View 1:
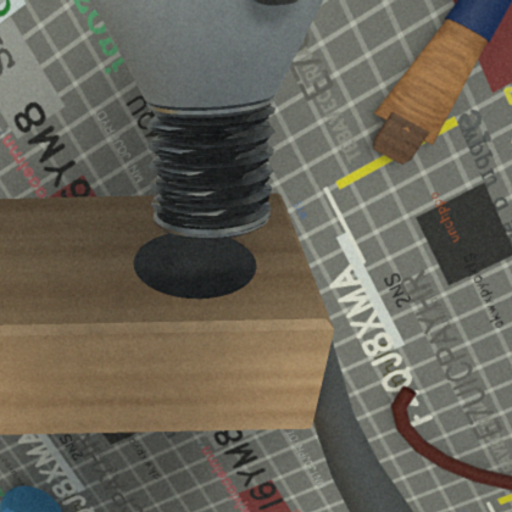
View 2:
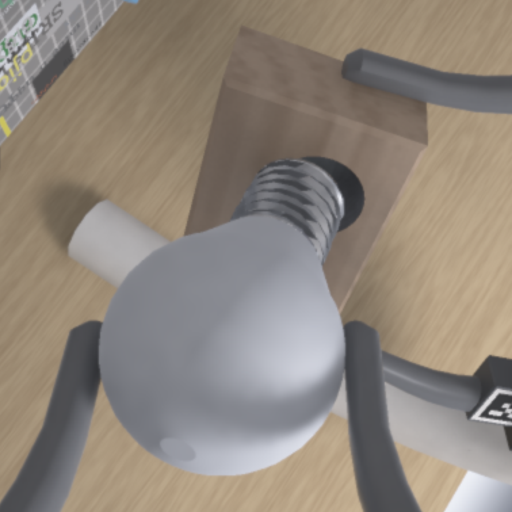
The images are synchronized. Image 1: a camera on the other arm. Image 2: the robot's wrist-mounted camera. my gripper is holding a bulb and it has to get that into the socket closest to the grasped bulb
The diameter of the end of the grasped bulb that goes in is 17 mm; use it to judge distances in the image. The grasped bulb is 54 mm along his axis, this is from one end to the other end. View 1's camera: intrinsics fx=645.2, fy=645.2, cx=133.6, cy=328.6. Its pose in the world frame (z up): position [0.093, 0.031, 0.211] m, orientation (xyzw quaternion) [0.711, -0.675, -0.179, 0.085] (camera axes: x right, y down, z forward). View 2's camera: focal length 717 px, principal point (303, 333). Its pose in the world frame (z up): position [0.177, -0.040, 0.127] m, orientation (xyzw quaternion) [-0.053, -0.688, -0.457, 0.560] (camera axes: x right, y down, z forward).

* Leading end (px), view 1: (211, 219)
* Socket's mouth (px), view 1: (194, 262)
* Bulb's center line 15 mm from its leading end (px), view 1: (210, 110)
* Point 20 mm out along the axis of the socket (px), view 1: (201, 125)
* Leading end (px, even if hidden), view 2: (298, 197)
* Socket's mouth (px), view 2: (316, 197)
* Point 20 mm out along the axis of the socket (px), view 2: (305, 272)
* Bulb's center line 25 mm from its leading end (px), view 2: (252, 293)
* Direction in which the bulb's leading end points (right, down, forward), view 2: [0.27, -0.70, 0.66]
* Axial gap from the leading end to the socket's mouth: 4.9 mm
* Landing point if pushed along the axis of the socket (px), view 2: (301, 181)
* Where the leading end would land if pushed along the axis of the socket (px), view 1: (209, 248)
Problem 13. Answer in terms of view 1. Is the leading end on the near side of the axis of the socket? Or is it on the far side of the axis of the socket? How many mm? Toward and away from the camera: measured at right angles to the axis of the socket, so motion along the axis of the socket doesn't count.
3.9 mm to the far side
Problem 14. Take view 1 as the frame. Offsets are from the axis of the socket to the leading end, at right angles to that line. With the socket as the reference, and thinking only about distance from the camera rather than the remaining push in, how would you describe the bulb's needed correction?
Closer to the camera
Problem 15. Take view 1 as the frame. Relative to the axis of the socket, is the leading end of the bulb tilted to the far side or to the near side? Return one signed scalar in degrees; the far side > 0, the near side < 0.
-9
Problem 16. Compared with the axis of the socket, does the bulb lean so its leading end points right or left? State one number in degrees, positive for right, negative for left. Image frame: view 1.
4
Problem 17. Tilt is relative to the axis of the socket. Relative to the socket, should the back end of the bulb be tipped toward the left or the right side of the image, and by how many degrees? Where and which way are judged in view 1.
Toward the right side, 4 degrees
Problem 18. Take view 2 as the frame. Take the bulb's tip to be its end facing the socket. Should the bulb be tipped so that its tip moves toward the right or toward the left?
Its tip should move toward the left.
